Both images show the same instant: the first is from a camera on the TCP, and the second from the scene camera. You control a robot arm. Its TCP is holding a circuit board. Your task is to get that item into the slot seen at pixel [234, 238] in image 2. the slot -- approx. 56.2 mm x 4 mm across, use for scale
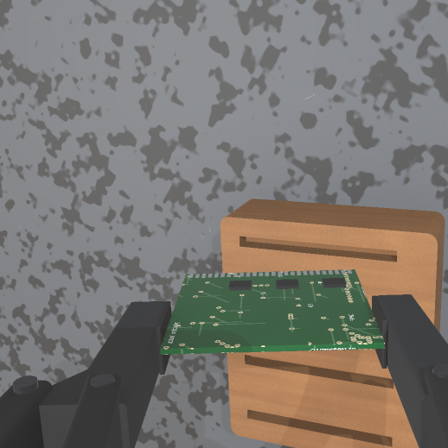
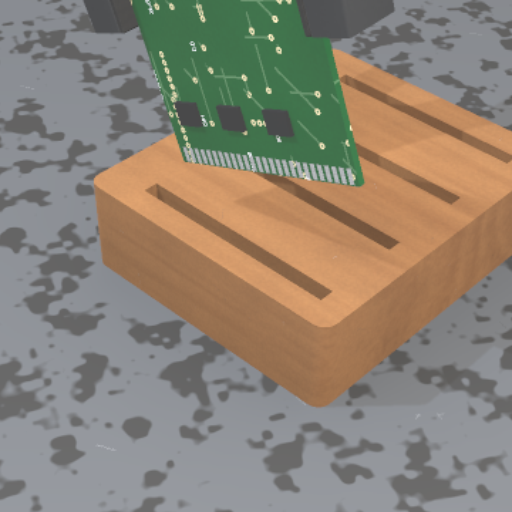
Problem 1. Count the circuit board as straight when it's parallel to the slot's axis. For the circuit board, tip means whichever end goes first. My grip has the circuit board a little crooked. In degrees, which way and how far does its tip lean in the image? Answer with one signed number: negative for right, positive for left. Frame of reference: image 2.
-16°
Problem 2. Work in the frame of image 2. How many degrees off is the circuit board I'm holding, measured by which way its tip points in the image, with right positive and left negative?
16°
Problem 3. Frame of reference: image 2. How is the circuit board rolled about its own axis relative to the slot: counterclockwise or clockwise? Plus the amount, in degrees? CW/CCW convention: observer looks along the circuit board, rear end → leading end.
0°
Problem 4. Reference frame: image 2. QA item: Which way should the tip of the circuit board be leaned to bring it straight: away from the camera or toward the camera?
The tip should be leaned 13° away from the camera.
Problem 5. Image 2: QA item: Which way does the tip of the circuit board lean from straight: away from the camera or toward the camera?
The tip leans 13° toward the camera.
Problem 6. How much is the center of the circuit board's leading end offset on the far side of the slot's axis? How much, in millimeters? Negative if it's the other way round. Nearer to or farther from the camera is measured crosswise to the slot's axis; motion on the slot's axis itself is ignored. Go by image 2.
-4
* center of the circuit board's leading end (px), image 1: (270, 273)
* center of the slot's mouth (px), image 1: (314, 248)
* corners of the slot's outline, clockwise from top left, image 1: (239, 236), (397, 250), (396, 262), (239, 246)
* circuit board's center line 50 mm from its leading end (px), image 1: (272, 345)
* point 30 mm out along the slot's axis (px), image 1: (287, 281)
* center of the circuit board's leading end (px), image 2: (267, 172)
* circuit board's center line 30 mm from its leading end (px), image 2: (227, 36)
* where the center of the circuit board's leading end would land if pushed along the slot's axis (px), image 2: (265, 251)
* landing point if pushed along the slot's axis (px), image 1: (291, 250)
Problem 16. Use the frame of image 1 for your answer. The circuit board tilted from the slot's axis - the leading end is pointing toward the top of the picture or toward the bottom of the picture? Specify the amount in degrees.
down, 3°
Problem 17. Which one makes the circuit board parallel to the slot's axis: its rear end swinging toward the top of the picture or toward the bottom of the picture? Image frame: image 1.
down
